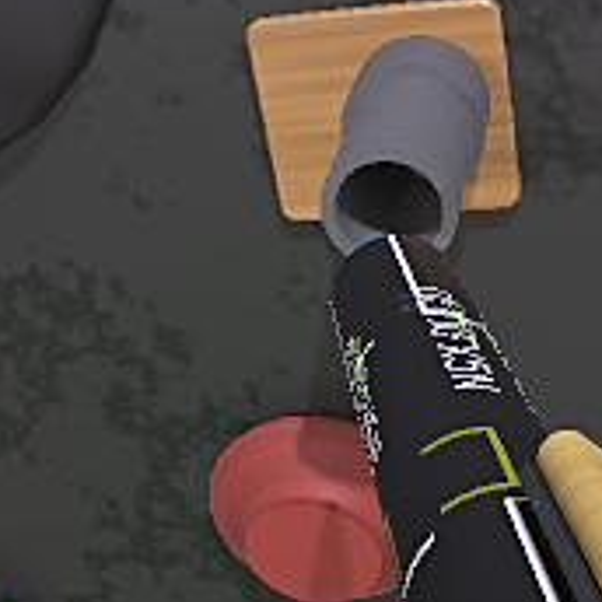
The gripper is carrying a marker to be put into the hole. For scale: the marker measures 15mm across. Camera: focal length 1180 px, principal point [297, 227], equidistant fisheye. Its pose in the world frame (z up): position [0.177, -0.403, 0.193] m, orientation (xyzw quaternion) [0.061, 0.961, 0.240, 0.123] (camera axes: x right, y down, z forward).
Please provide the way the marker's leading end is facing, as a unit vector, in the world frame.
[0.29, 0.17, -0.94]
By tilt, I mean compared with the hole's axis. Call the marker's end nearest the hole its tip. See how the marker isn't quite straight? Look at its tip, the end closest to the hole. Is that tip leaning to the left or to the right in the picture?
Left
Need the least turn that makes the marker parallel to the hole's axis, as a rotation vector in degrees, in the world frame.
[-10, 17, 0]
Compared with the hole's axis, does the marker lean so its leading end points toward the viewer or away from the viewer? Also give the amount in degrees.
away, 16 deg
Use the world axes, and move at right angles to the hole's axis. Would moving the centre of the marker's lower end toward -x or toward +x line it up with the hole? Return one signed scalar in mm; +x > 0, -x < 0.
-1.0
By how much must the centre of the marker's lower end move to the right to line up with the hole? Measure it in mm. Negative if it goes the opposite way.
1.3
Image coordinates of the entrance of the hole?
[388, 211]
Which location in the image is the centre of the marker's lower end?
[371, 236]
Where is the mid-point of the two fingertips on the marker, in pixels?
[510, 595]
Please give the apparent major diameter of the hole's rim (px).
110 px
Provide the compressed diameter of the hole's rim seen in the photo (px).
96 px
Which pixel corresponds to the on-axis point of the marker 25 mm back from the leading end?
[396, 298]
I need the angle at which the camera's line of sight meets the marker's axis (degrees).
18 deg
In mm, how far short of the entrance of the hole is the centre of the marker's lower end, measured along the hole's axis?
9.0 mm
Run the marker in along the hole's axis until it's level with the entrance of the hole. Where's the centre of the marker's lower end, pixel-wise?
[380, 205]
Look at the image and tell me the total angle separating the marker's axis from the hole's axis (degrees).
20 deg
